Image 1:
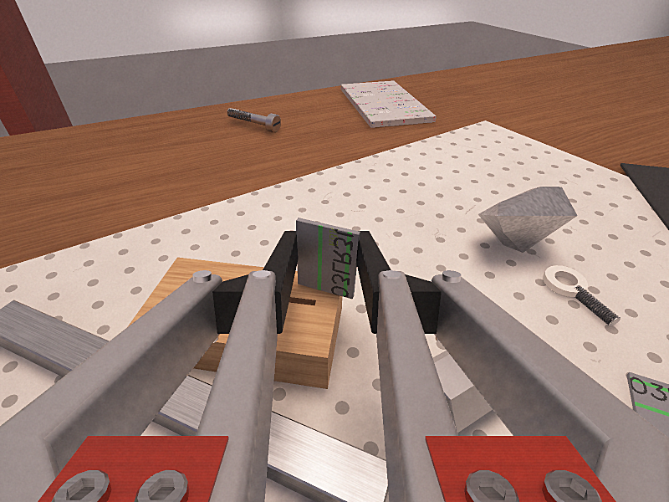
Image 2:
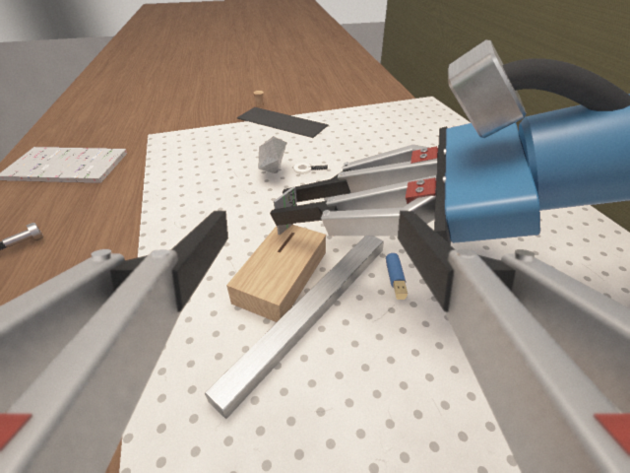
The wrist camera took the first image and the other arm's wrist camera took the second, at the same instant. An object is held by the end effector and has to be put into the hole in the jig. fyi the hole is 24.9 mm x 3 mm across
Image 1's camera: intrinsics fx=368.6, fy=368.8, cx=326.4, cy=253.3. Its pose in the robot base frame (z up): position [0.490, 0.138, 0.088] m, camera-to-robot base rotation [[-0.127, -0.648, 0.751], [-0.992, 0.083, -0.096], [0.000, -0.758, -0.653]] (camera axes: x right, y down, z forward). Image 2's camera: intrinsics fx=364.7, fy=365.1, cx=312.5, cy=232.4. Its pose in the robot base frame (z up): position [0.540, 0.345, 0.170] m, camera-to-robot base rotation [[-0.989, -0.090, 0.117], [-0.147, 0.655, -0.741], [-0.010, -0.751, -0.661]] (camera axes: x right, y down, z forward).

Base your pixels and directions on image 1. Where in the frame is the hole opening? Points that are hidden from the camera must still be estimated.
[285, 299]
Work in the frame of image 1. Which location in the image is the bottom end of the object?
[325, 290]
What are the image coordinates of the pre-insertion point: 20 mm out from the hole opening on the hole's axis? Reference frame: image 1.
[281, 262]
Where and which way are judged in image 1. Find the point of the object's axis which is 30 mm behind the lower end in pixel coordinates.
[327, 230]
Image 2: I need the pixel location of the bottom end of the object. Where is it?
[288, 227]
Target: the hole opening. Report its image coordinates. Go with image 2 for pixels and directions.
[286, 242]
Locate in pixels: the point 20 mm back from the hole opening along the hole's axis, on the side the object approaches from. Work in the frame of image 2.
[284, 222]
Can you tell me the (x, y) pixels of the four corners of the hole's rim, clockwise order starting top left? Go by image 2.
[292, 232], [295, 233], [280, 252], [276, 251]
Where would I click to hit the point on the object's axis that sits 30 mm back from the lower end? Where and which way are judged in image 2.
[284, 196]
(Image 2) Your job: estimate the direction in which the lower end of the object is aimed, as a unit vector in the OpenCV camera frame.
[0.05, 0.77, 0.63]
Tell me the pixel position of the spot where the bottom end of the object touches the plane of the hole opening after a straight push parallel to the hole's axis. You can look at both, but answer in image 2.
[288, 228]
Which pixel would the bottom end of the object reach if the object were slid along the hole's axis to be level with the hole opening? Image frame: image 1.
[325, 292]
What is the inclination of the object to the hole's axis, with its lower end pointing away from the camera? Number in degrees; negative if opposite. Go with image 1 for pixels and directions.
-3
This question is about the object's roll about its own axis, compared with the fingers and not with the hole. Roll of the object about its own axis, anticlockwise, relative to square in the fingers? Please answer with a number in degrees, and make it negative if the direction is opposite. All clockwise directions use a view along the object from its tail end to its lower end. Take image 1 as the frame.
-20
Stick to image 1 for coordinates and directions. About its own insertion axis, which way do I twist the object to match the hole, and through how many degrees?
Counterclockwise, through 11 degrees.
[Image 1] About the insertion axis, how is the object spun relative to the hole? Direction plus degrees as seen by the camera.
CW 11°
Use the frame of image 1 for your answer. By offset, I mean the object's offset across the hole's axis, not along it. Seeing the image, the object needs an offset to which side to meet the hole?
The left
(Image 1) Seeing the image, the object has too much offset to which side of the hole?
The right
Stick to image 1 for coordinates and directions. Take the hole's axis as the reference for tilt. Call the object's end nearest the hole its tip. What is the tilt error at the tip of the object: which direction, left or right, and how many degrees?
Left, 2°
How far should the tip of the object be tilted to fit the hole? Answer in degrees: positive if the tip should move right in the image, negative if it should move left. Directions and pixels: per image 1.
+2°
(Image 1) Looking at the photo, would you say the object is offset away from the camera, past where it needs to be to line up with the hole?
Yes
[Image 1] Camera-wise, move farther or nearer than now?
Nearer
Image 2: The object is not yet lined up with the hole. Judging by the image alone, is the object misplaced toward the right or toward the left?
Toward the right
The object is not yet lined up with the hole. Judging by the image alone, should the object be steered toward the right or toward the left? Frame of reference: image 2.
Toward the left
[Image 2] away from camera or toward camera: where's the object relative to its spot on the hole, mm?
away from camera, 16.5 mm
